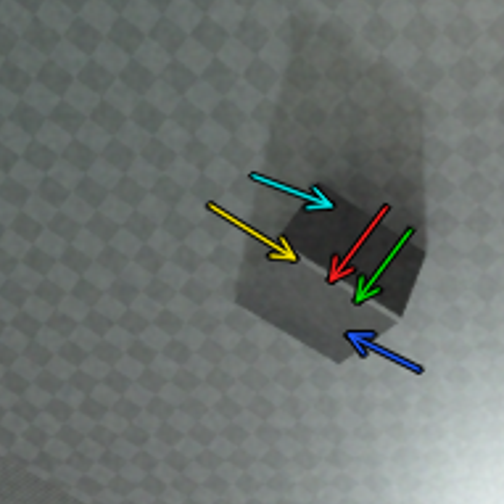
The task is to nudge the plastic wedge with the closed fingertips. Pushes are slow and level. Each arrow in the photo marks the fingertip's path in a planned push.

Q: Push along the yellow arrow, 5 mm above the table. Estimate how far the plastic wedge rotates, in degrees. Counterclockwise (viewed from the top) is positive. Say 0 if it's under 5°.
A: 10
